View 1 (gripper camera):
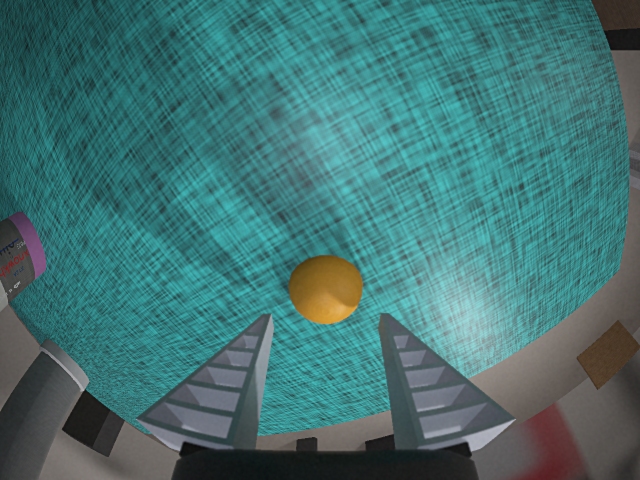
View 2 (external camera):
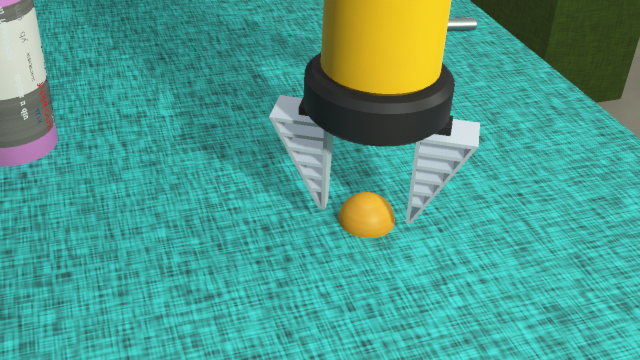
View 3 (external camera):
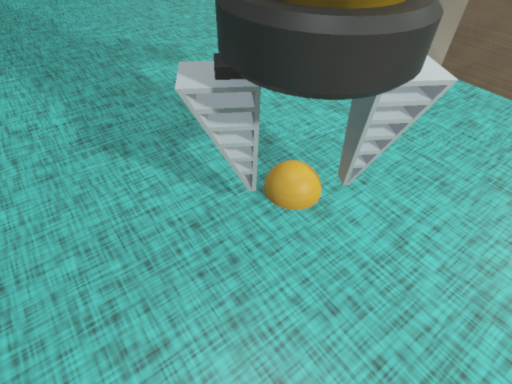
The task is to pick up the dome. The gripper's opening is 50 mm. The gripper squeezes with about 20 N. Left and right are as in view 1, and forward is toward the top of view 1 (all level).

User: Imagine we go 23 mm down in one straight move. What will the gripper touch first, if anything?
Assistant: The table
